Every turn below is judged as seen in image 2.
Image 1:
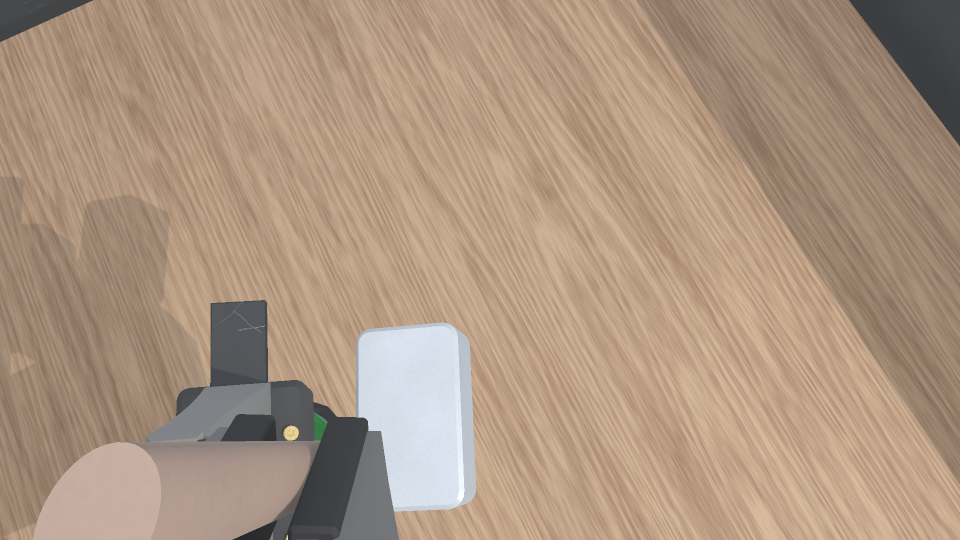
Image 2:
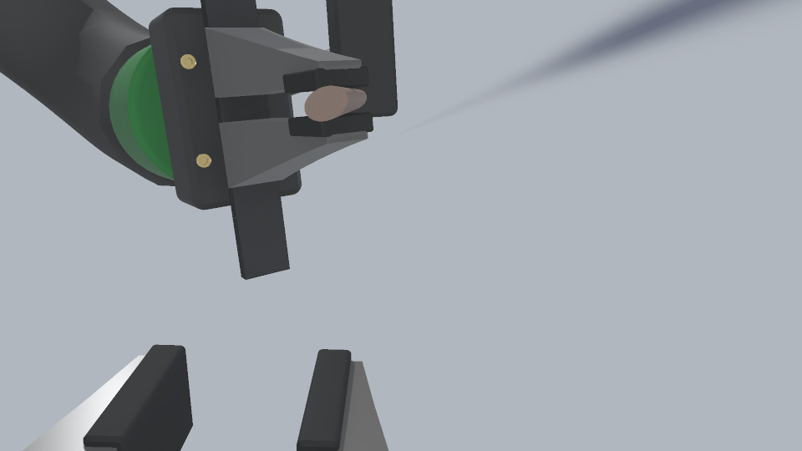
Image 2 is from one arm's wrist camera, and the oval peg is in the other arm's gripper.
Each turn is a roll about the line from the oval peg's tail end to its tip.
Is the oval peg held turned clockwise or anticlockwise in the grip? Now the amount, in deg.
20 degrees anticlockwise
